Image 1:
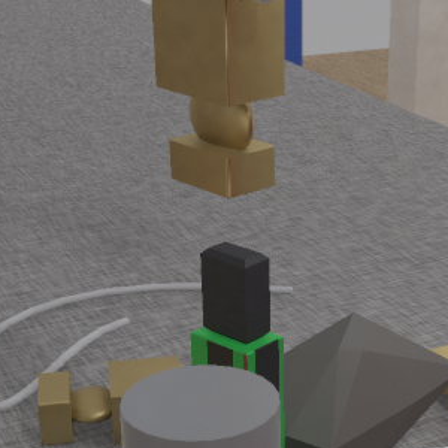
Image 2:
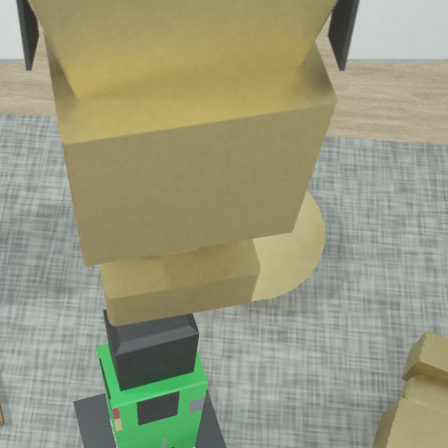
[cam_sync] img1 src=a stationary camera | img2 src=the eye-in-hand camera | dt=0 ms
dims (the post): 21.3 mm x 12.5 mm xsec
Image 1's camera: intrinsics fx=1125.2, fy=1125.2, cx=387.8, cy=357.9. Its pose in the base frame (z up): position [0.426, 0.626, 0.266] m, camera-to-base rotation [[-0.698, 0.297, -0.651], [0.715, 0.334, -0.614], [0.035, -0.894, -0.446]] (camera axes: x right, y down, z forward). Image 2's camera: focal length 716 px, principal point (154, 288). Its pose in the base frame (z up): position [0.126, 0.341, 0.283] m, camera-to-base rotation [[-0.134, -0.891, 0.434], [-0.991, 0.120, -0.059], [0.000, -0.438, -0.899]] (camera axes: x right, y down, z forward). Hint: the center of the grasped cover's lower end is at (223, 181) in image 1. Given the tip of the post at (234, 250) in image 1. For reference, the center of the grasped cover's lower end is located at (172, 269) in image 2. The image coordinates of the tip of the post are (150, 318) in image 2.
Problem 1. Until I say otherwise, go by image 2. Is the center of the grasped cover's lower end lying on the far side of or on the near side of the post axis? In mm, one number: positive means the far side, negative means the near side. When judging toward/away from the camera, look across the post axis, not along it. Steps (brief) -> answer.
Image 2: leading end at (172, 269), post at (150, 318)
Image 1: leading end at (223, 181), post at (234, 250)
Let g be the gap along the axis, d the offset away from image 2's camera, and s the offset to the right in image 2
s ≈ 4.7 mm
In image 2 it looks 10.5 mm out along the axis: 0.4 g + 0.92 d - 0.03 s = 10.5
In image 1 it looks 23.5 mm out along the axis: 0.93 g - 0.18 d + 0.31 s = 23.5
Solving: g = 23.9 mm, d = 1.2 mm
Answer: 1.2
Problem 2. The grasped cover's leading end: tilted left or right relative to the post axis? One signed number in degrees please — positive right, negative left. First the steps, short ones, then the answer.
Leading end at (172, 269)
50 mm back along its center line: (179, 119)
If it were straight, that would be at (179, 119)
The difference has a component of 0.0 px right
At about 6.54 px/mm, that's 0.0 / 6.54 = 0.0 mm
Its top leans asin(0.0 / 50) = 0° that way
Answer: 0
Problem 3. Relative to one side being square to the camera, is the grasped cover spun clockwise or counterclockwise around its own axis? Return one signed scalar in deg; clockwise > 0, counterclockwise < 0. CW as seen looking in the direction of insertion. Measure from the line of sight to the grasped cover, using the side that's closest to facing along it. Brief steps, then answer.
Across its leading end, its midline runs from (101, 281) to (241, 258)
Square to the camera, that would run from (101, 266) to (243, 273)
So it's rolled about 14° counterclockwise
Answer: -14
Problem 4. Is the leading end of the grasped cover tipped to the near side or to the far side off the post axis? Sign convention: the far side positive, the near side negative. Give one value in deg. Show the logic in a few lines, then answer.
If it were straight, the grasped cover would be seen about 27° from end-on
It's seen about 27° from end-on
Its top leans 27 - 27 = 0°
Answer: 0
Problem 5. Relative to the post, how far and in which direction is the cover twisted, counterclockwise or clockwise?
It's twisted 5° clockwise.
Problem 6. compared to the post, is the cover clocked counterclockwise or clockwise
clockwise
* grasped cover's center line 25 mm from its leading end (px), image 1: (220, 109)
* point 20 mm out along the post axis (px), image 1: (233, 195)
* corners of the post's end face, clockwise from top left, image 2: (112, 312), (179, 294), (189, 325), (120, 343)
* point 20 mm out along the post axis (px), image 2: (150, 282)
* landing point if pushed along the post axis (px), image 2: (169, 314)
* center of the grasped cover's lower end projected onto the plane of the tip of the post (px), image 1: (225, 247)
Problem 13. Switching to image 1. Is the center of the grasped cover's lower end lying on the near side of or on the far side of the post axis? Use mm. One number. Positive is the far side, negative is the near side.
3.5
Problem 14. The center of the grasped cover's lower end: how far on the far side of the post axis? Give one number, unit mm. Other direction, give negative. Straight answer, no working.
3.5
